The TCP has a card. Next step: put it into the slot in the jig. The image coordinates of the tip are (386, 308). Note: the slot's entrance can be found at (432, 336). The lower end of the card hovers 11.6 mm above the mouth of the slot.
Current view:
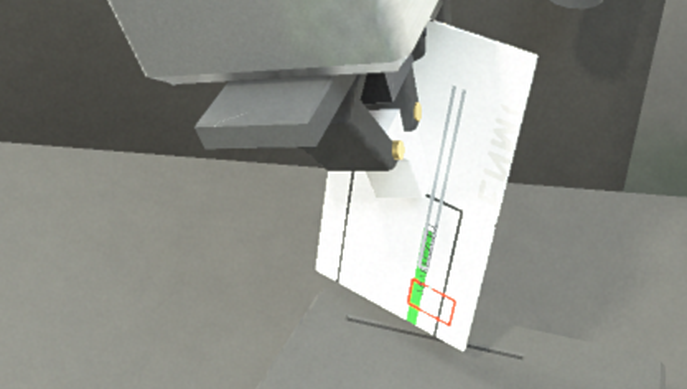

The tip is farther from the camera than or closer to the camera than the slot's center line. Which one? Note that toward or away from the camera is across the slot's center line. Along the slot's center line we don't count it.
Closer
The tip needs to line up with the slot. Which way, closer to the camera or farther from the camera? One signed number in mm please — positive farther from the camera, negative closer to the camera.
+3.4
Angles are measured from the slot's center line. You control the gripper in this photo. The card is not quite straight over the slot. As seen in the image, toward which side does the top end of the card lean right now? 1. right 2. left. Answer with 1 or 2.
1
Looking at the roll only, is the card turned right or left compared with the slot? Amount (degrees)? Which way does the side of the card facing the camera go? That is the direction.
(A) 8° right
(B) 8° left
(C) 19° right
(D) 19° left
D
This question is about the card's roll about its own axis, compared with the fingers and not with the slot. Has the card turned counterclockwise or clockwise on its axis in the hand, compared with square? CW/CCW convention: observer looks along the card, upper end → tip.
Clockwise
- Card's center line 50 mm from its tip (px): (414, 155)
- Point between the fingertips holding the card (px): (412, 167)
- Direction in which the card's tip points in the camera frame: [-0.14, 0.85, 0.51]
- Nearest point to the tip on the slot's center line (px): (435, 305)
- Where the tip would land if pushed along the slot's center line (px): (384, 339)
